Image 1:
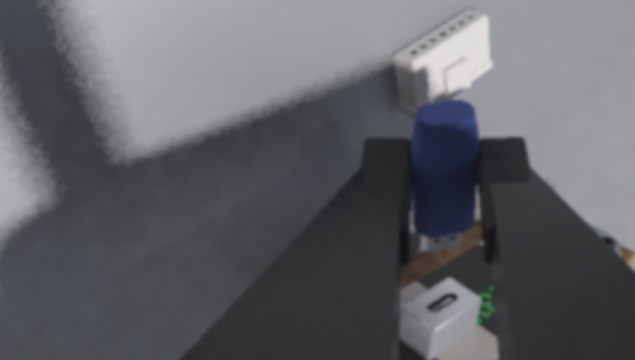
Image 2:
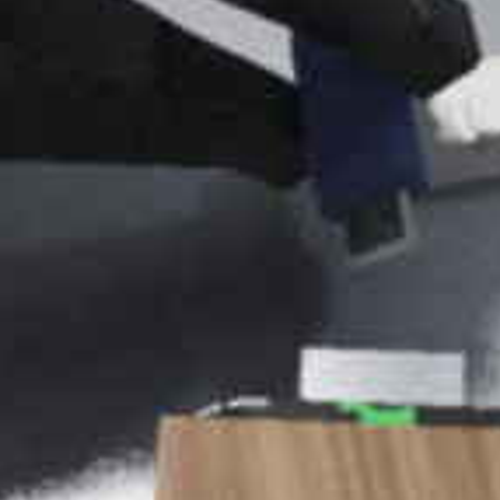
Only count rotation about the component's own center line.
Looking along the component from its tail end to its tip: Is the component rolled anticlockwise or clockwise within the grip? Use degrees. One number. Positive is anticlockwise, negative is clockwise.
16
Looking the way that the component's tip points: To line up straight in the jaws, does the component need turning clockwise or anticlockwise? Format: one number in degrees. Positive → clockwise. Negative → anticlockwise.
16
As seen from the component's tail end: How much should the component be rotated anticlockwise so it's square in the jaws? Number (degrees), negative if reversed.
-16
